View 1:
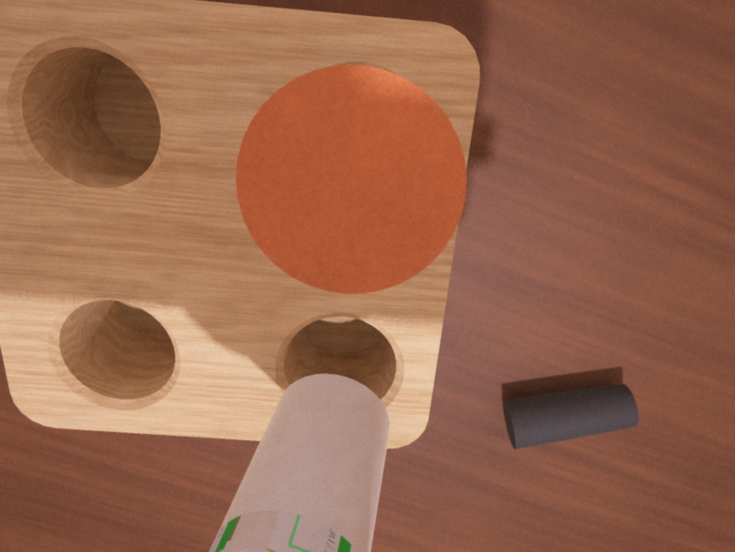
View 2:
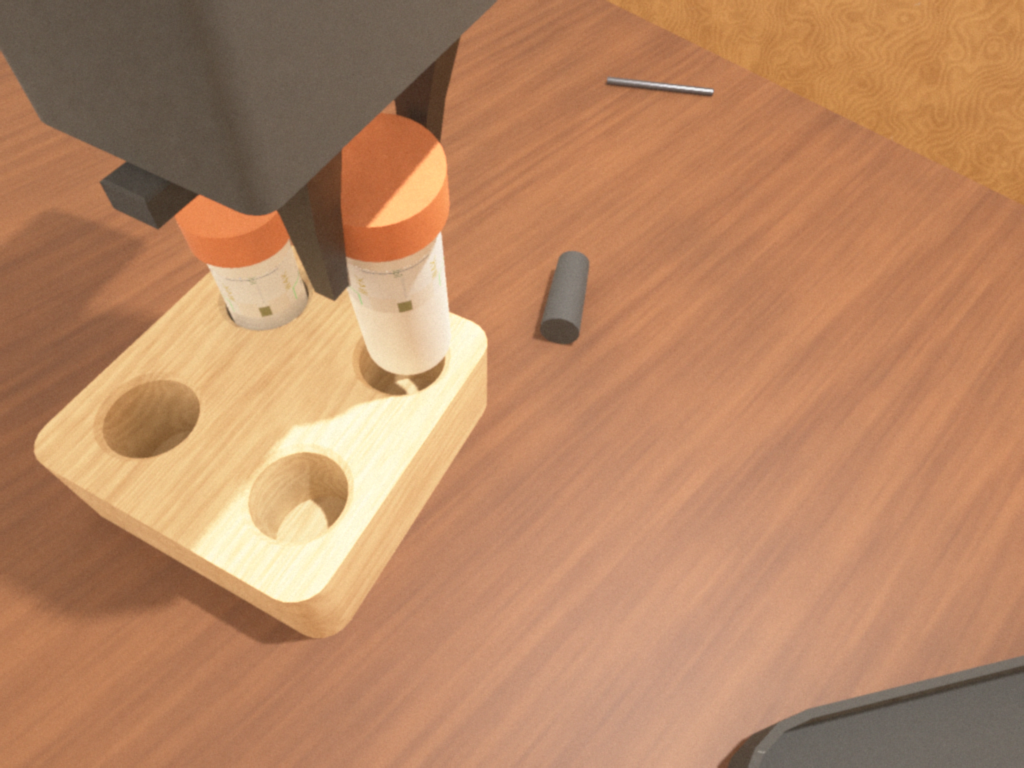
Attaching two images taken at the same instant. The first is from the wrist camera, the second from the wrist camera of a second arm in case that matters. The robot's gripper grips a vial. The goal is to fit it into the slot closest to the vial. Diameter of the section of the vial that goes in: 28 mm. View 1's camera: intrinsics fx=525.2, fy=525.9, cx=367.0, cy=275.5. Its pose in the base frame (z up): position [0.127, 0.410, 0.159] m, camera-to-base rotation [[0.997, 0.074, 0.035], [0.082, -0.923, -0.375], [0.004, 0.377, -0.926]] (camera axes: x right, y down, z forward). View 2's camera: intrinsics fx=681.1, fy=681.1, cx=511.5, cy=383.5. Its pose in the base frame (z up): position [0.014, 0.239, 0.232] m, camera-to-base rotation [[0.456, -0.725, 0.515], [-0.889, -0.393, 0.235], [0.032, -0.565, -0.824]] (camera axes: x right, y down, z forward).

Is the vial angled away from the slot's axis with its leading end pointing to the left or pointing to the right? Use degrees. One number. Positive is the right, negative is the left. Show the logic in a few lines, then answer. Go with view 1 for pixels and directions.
Leading end at (333, 418)
30 mm back along its center line: (302, 521)
If it were straight, that would be at (325, 516)
The difference has a component of 22.3 px to the left
At about 5.17 px/mm, that's 22.3 / 5.17 = 4.3 mm
Its rear end leans asin(4.3 / 30) = 8° that way, so its leading end points to the right
=> 8
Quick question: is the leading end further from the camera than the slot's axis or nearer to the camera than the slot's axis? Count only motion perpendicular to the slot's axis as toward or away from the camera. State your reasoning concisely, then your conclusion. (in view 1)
View 1: leading end at (333, 418), slot at (339, 371)
View 2: leading end at (409, 338), slot at (401, 356)
Let g be the gap along the axis, d the offset away from view 1's camera, and s the offset to the right in view 1
s ≈ -0.6 mm
In view 1 it looks 11.5 mm out along the axis: 0.54 g + 0.84 d = 11.5
In view 2 it looks 5.5 mm out along the axis: 0.61 g - 0.52 d + 0.6 s = 5.5
Solving: g = 13.7 mm, d = 4.9 mm
=> Further
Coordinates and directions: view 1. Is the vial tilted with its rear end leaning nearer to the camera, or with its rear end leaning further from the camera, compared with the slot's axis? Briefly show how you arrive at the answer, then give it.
Leading end at (333, 418)
30 mm back along its center line: (302, 521)
If it were straight, that would be at (325, 516)
The difference has a component of 9.0 px further from the camera
At about 3.88 px/mm, that's 9.0 / 3.88 = 2.3 mm
Its rear end leans asin(2.3 / 30) = 4° that way, so its leading end points nearer to the camera
=> Further
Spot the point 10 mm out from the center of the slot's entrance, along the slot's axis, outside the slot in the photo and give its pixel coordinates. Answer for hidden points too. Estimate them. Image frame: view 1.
(338, 392)
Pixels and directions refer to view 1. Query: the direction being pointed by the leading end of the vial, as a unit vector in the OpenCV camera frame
[0.15, -0.43, 0.89]
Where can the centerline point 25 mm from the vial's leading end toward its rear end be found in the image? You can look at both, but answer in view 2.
(400, 297)
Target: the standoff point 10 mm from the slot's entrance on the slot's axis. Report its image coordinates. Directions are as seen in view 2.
(398, 338)
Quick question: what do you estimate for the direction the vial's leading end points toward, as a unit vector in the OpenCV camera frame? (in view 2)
[-0.03, 0.42, 0.91]
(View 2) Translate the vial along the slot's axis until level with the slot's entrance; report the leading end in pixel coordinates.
(412, 362)
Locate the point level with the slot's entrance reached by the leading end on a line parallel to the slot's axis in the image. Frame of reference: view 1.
(336, 386)
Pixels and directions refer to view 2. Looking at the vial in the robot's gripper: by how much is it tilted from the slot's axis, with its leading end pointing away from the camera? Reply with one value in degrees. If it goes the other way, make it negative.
9
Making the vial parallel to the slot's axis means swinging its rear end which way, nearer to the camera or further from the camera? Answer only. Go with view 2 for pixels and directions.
Further
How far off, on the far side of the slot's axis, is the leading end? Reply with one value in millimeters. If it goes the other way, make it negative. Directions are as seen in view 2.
-3.5
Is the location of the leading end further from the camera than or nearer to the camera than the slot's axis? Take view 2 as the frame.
Nearer
